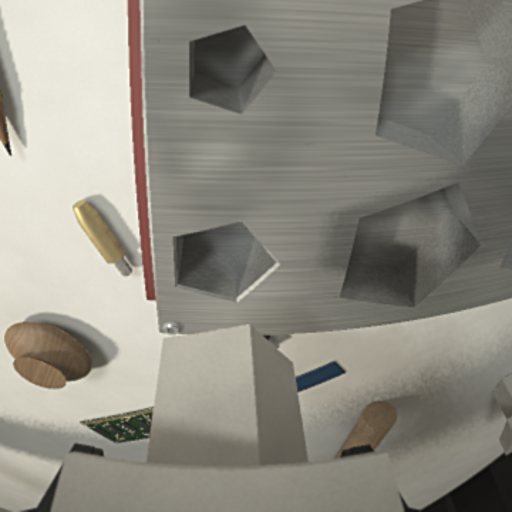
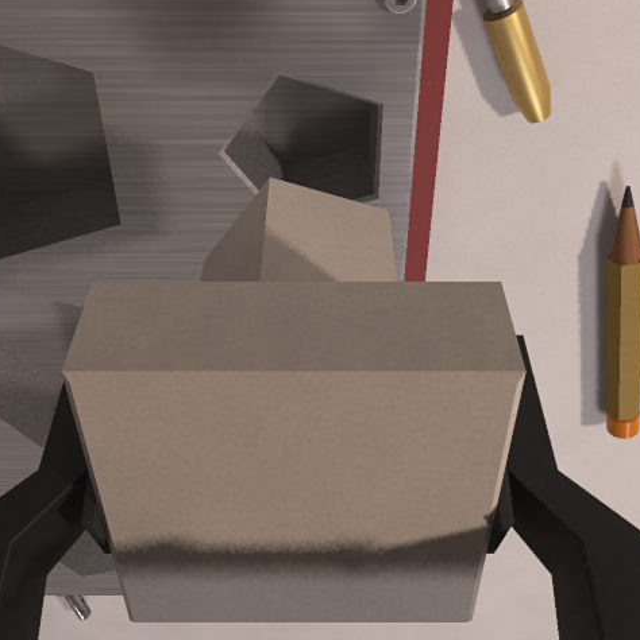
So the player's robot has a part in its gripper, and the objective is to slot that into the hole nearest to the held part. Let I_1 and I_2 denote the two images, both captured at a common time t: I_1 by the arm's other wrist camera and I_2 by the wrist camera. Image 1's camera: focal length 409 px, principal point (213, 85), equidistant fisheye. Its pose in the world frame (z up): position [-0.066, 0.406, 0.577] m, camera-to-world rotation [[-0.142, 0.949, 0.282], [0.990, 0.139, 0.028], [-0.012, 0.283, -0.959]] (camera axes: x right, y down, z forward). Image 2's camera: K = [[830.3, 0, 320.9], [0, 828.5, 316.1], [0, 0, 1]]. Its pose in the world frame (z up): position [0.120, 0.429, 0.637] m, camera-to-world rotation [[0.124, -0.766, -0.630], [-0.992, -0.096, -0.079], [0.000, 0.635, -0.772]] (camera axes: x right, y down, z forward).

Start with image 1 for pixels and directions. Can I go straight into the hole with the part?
Yes. It's lined up and straight, so push it straight in.
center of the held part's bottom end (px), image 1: (222, 360)
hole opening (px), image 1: (221, 264)
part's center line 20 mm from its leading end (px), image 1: (223, 423)
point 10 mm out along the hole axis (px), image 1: (222, 284)
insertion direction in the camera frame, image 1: [0.01, -0.28, 0.96]
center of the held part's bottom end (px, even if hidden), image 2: (304, 257)
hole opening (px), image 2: (308, 153)
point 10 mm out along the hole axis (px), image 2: (307, 175)
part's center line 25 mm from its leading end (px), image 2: (302, 345)
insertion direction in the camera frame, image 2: [0.00, -0.64, 0.77]
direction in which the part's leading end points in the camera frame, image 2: [0.00, -0.64, 0.77]
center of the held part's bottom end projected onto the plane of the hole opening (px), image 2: (307, 152)
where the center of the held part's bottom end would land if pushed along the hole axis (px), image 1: (222, 265)
